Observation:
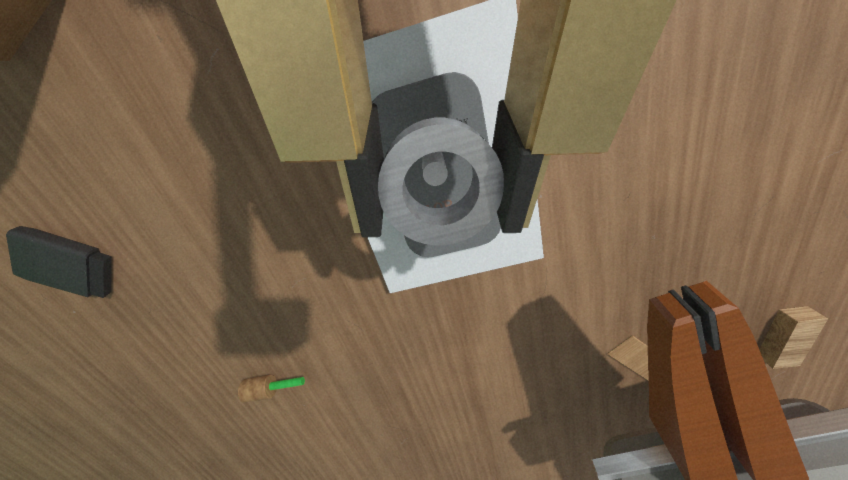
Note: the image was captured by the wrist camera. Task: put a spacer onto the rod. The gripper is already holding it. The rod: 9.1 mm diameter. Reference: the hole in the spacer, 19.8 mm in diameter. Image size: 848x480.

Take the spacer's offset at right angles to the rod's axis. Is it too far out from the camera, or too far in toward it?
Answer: Too far in toward the camera, 7 mm.
